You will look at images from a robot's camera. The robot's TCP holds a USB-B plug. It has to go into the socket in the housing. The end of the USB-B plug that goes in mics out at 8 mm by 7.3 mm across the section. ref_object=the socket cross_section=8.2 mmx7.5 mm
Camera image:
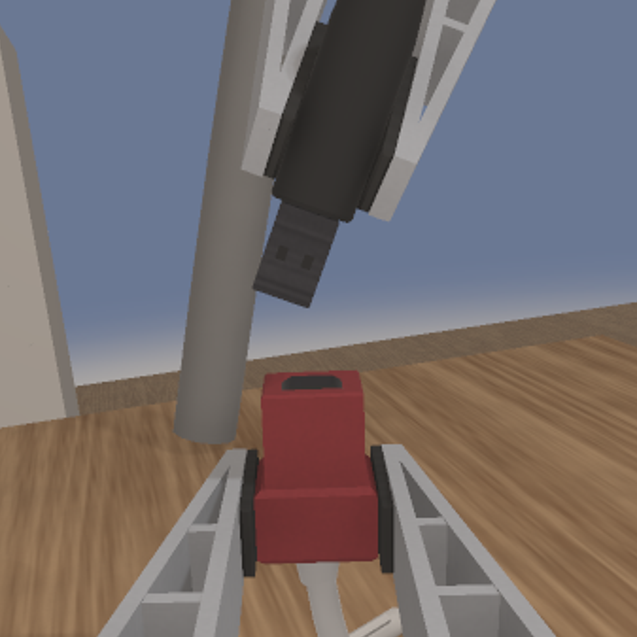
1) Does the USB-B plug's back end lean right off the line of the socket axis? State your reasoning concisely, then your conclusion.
Tip at x=280, y=295
30 mm back along its center line: x=358, y=72
If it were straight, that would be at x=270, y=57
The difference has a component of 87.6 px right
At about 7.93 px/mm, that's 87.6 / 7.93 = 11.0 mm
Its back end leans asin(11.0 / 30) = 22° that way, so its tip points left
Answer: yes
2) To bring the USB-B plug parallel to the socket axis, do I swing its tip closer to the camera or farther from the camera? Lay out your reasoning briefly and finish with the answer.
If it were straight, the USB-B plug would be seen about 80° from end-on
It's seen about 83° from end-on
Its back end leans 83 - 80 = 3° farther from the camera, so its tip points closer to the camera
Answer: farther
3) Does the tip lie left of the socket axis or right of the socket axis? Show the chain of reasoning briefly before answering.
Tip at x=280, y=295, socket at x=311, y=382
Gap along the axis ≈ 12.1 mm
Pushed straight in, it lands at x=284, y=382
Its miss has a component of 27.6 px left
Scale that way ≈ 7.24 px/mm
Offset = 27.6 / 7.24 = 3.8 mm
Answer: left
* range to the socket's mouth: 13.8 cm
